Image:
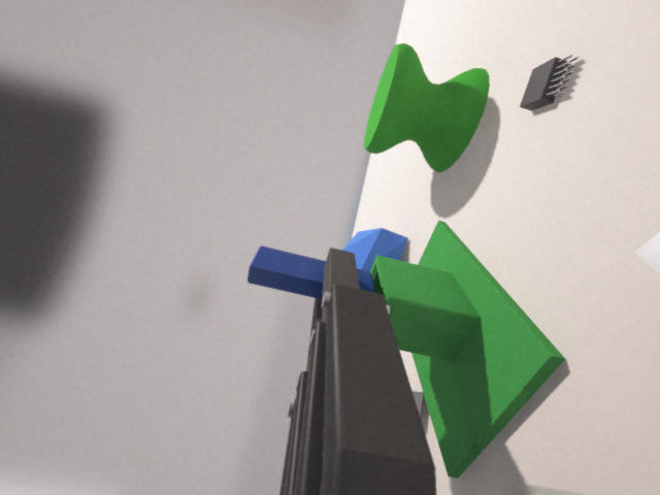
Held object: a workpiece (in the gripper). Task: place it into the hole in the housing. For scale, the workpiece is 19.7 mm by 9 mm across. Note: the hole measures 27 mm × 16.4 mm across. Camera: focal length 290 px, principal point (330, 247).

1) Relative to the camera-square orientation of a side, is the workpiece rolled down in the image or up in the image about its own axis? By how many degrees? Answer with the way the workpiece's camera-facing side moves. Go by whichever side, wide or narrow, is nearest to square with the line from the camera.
down, 33 degrees

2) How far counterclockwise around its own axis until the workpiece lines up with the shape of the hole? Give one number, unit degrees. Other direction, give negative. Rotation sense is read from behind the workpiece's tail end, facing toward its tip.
0
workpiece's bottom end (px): (371, 290)
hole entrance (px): (372, 296)
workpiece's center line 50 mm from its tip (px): (270, 266)
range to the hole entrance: 14.6 cm
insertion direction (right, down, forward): [0.97, 0.24, 0.10]
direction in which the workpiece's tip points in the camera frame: [0.97, 0.23, 0.10]
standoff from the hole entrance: 1.6 mm
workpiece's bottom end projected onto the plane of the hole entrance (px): (374, 291)
